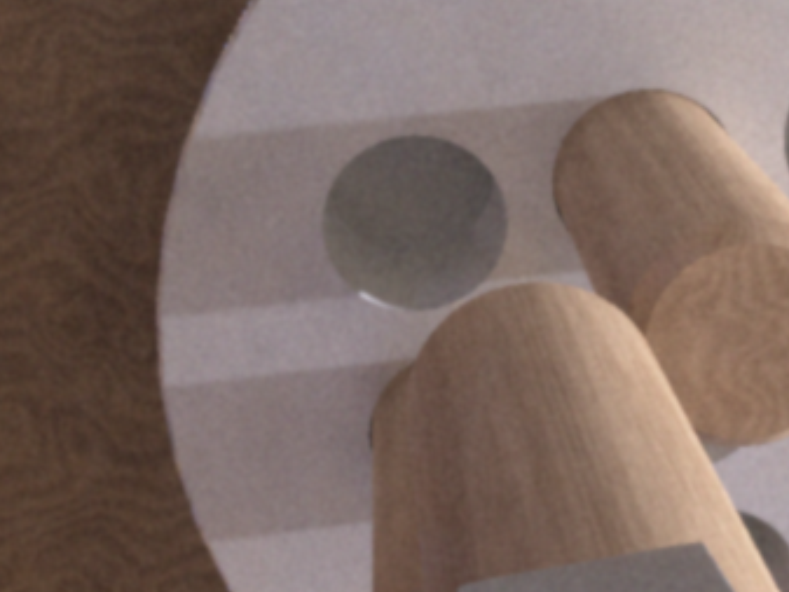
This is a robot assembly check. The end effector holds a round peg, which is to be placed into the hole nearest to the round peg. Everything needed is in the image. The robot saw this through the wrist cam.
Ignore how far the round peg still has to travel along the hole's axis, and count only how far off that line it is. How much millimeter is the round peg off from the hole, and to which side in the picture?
9.2 mm to the right
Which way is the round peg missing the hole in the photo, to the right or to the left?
It's missing it to the right.
